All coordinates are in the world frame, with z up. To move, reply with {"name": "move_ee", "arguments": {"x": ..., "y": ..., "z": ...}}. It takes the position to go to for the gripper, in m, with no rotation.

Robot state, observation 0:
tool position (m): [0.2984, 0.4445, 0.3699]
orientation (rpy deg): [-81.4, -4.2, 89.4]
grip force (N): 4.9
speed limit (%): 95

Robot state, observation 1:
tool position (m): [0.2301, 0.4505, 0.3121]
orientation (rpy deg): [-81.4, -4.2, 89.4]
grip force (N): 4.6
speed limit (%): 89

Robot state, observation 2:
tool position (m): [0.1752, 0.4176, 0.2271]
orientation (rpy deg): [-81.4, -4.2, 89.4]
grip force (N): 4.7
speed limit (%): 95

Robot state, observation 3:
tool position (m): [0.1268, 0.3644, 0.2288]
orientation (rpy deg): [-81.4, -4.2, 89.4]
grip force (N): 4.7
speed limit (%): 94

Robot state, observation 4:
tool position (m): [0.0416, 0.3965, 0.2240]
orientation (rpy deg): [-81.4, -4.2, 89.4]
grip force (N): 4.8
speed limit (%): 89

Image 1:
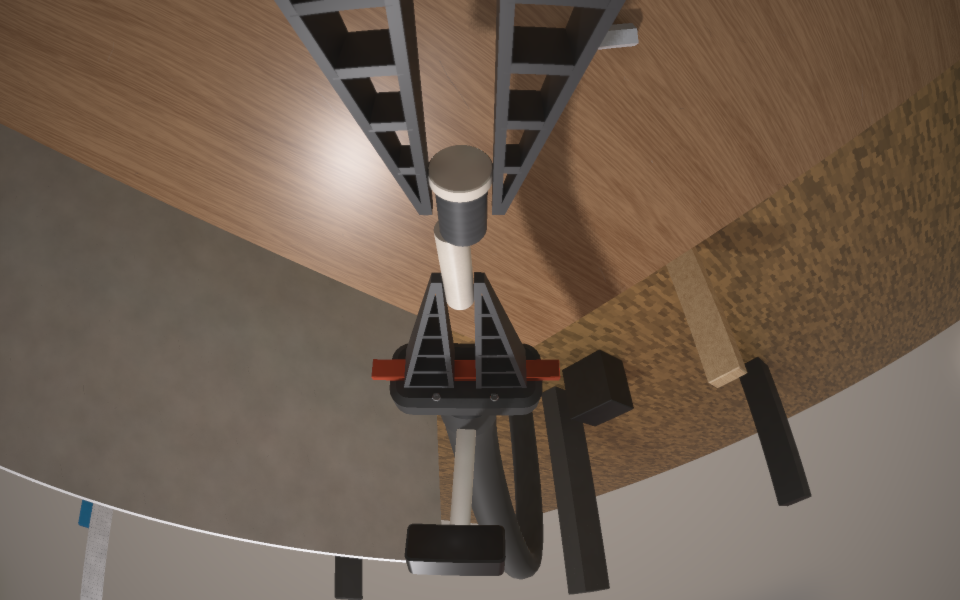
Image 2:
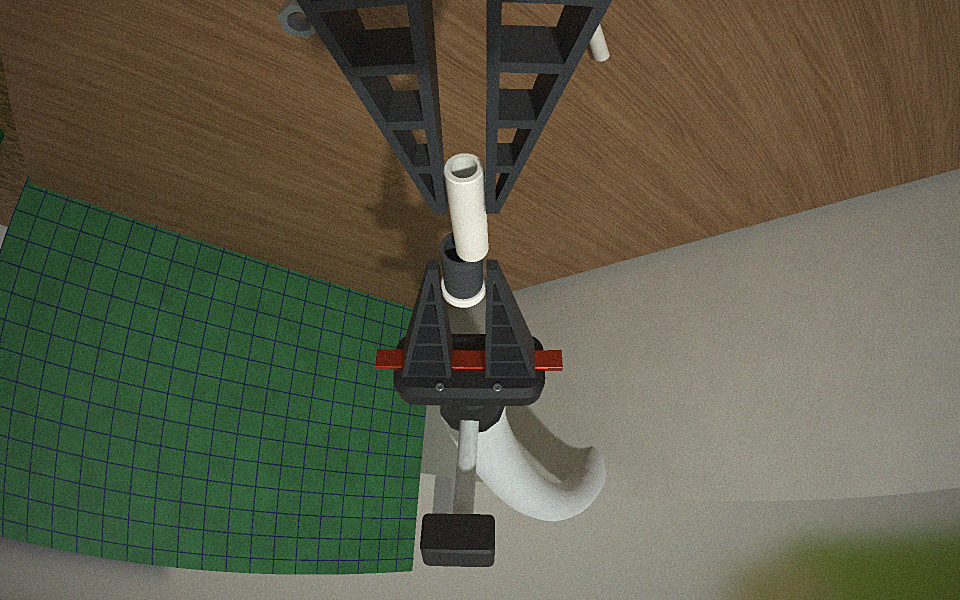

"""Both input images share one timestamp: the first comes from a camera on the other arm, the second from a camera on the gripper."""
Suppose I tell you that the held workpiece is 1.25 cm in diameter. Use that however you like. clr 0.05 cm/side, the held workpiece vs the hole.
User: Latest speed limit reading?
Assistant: 89%
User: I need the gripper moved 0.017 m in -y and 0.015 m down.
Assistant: {"name": "move_ee", "arguments": {"x": 0.0416, "y": 0.3795, "z": 0.2090}}
